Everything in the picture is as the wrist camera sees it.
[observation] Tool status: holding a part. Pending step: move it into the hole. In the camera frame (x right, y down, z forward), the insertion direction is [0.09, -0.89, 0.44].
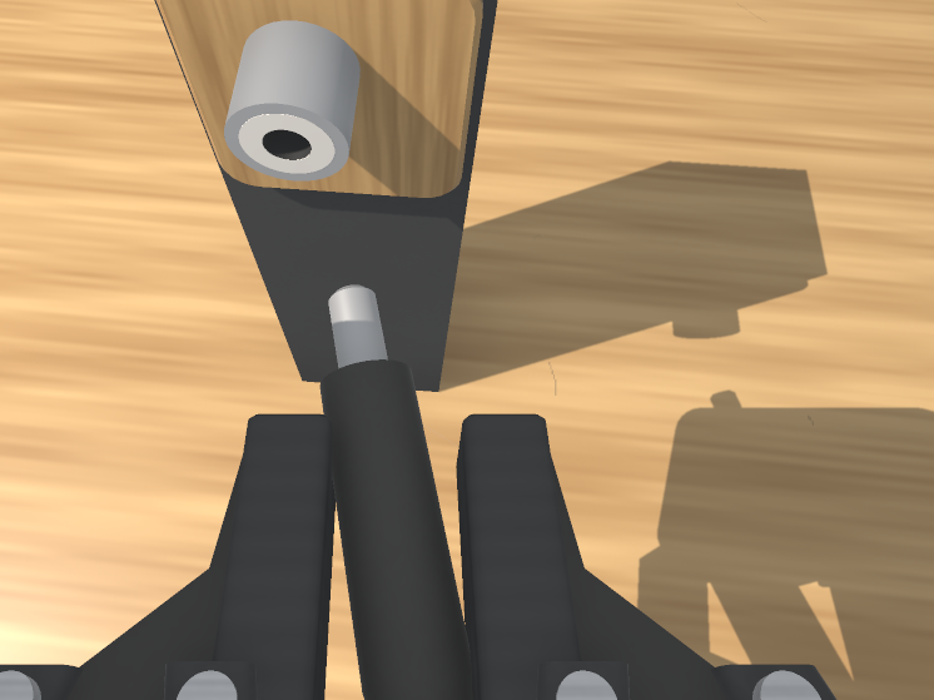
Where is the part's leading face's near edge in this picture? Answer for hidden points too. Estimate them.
[352, 284]

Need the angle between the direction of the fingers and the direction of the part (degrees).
14 degrees

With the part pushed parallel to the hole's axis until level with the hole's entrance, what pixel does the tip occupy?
[363, 192]

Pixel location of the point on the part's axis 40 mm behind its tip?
[418, 680]

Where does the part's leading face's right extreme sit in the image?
[367, 292]

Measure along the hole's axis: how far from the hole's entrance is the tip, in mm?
14 mm

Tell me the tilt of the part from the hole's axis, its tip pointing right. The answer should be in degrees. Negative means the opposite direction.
-14

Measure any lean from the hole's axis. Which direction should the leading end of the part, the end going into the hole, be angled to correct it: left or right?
right

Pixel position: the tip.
[351, 293]

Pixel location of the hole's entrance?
[286, 145]

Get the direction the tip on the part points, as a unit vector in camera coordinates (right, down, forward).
[-0.18, -0.85, 0.50]

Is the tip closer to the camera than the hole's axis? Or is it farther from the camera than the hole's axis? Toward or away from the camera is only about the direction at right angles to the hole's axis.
farther

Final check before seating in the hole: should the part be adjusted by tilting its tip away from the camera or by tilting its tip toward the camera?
It should be adjusted by tilting its tip 7° toward the camera.

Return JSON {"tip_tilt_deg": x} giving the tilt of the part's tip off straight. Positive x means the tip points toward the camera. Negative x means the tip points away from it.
{"tip_tilt_deg": -7}

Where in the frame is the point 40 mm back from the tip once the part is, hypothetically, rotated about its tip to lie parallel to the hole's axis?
[301, 686]

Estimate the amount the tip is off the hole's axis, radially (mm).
12 mm

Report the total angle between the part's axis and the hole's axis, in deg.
16 degrees
